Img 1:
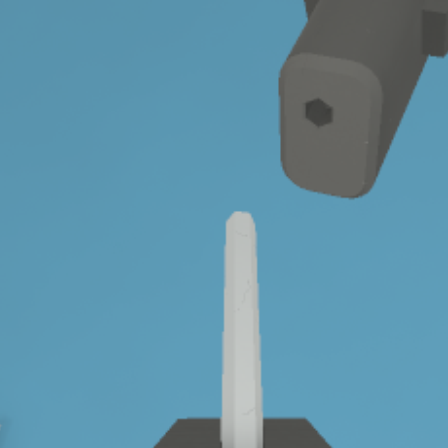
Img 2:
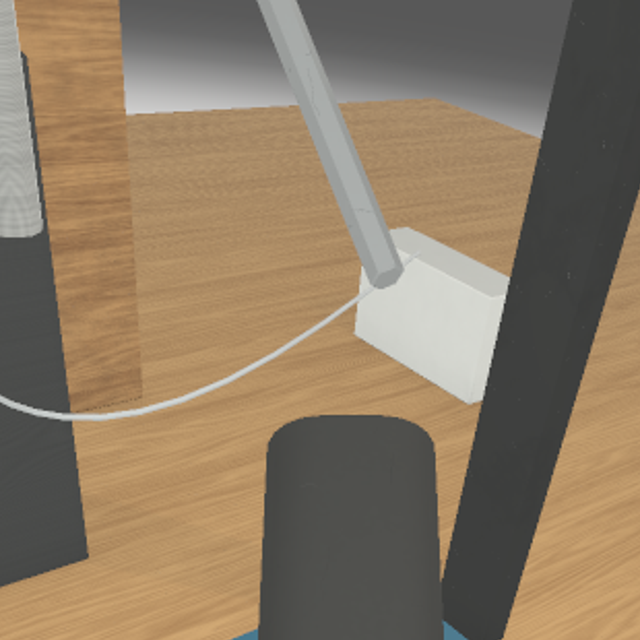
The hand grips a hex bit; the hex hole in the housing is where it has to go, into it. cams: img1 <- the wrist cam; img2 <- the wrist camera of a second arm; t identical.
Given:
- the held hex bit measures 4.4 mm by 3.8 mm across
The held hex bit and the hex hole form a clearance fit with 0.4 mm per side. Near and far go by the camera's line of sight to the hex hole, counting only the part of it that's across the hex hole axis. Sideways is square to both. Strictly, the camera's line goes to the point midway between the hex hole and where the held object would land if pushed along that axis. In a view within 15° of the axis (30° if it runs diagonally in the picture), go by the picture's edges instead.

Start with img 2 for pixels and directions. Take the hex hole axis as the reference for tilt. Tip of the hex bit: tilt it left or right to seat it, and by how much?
Left by 20.1°

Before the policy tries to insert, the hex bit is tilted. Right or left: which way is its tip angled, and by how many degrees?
Right, 20.1 degrees

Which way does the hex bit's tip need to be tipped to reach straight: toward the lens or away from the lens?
Toward the lens, by 19.6°.

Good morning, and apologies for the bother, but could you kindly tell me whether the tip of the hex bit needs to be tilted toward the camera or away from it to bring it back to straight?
Toward

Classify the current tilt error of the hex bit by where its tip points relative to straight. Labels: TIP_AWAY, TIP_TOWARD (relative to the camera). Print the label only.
TIP_AWAY

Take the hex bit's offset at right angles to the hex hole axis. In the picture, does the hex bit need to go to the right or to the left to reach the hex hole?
It needs to go to the left.

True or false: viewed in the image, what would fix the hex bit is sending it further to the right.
False

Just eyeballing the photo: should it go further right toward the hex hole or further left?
It should go further left.
